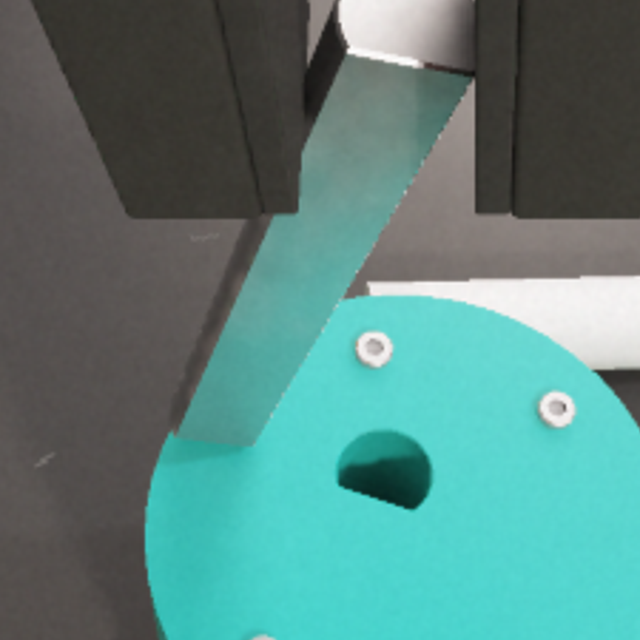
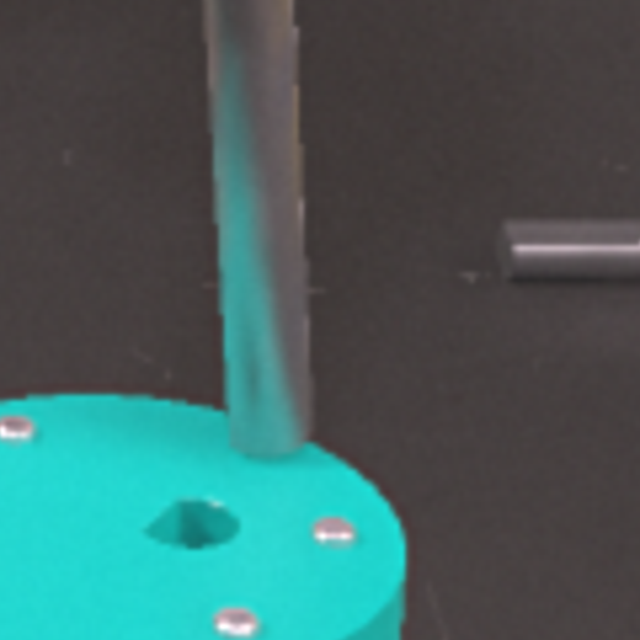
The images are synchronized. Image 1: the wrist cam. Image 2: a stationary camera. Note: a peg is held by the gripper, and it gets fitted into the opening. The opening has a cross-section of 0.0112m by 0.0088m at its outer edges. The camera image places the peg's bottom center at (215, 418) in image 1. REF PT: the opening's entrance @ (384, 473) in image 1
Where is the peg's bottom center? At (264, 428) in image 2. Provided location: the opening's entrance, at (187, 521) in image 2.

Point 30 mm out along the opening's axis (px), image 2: (198, 278)
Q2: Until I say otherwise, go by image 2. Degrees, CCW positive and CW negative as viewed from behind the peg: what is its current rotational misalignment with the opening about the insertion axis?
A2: 16°
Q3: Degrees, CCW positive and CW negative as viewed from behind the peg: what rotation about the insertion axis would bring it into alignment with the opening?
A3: -16°
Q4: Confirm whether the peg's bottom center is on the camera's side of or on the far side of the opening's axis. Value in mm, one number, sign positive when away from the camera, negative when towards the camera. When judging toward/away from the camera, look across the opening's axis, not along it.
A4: 18.8
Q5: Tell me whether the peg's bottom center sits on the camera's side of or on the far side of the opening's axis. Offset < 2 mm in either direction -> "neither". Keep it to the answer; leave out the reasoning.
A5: Far side
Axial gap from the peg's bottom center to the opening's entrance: 2.2 mm
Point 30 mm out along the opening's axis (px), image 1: (411, 363)
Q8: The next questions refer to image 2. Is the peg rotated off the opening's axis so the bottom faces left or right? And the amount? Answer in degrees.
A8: Right, 5°
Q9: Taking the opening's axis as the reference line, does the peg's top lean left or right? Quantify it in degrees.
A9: Left, 5°
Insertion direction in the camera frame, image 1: [-0.14, 0.38, 0.92]
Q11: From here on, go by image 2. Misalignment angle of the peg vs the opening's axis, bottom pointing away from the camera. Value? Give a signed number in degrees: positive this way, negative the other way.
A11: 10
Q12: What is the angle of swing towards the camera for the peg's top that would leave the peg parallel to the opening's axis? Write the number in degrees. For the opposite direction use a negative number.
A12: -10
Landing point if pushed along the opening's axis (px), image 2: (263, 445)
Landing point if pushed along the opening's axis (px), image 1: (215, 425)
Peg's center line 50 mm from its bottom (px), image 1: (311, 226)
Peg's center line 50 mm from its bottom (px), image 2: (245, 62)
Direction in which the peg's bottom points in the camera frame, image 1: [-0.31, 0.31, 0.90]
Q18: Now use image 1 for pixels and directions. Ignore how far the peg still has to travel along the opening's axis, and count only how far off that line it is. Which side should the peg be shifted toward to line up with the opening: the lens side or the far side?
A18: the lens side
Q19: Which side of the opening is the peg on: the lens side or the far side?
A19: the far side
